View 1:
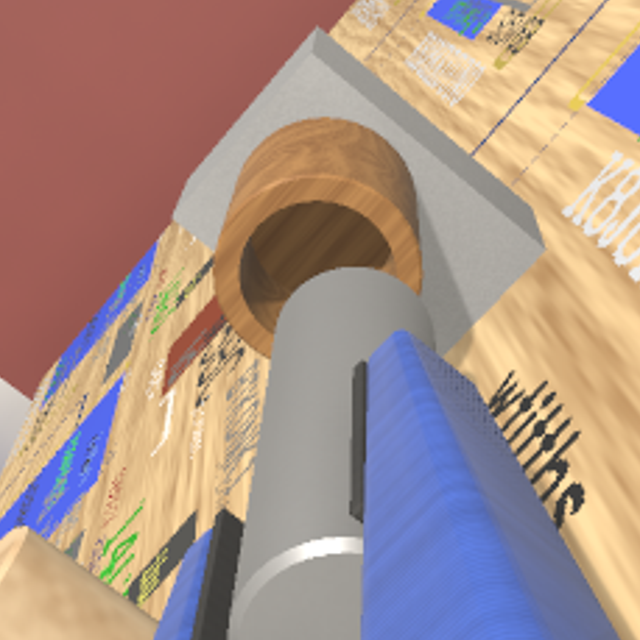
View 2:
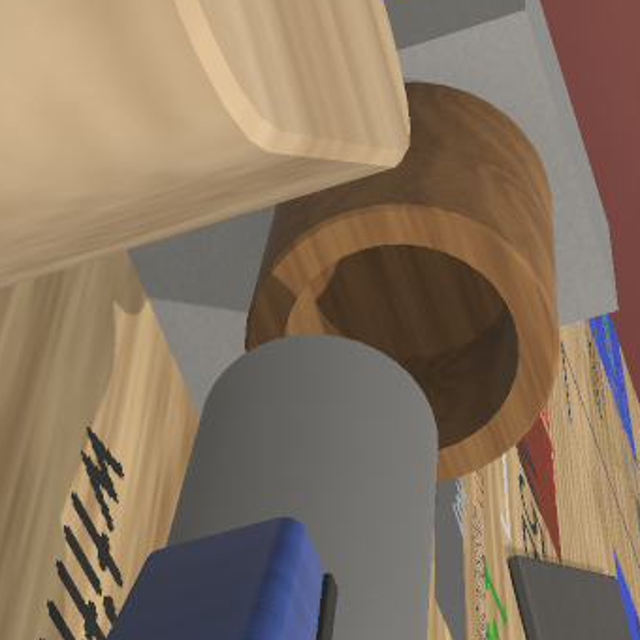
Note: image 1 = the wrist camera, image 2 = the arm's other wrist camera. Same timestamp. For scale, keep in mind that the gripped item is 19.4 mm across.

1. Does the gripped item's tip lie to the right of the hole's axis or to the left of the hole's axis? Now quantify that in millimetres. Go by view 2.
Left, 5.8 mm

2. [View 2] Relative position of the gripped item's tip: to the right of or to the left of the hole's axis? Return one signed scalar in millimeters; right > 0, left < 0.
-5.8

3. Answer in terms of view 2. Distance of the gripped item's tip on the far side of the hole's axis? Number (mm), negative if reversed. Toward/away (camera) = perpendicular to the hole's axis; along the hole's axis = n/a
2.8

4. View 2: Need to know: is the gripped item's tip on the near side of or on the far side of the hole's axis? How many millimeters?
Far side, 2.8 mm

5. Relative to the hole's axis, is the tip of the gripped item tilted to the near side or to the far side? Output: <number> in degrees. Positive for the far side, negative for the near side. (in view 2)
0
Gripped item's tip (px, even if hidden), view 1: (354, 339)
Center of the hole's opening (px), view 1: (317, 275)
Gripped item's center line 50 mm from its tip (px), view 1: (350, 543)
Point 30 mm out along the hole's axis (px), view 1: (307, 367)
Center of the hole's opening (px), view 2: (400, 352)
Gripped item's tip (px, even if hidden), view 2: (319, 436)
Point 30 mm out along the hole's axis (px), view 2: (382, 540)
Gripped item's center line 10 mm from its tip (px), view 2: (308, 500)
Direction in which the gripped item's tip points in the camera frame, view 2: [0.08, -0.52, 0.85]
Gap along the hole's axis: 11.2 mm
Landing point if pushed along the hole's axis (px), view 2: (329, 372)
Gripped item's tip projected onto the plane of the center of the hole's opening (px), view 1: (355, 307)
